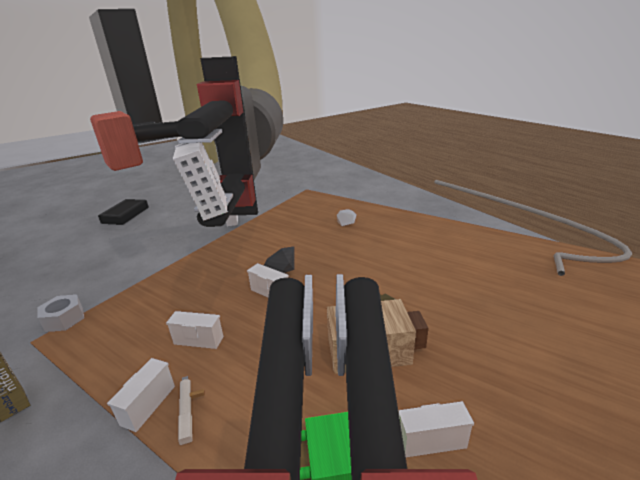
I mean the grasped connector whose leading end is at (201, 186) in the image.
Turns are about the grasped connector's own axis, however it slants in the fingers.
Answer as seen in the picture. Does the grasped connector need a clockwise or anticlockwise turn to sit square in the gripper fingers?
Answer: Clockwise

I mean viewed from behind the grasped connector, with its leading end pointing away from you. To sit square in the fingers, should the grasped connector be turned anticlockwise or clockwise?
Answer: Anticlockwise

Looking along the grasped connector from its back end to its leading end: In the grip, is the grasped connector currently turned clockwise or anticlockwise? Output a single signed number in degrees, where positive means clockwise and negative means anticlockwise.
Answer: +13

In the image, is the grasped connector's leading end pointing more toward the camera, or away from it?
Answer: Toward
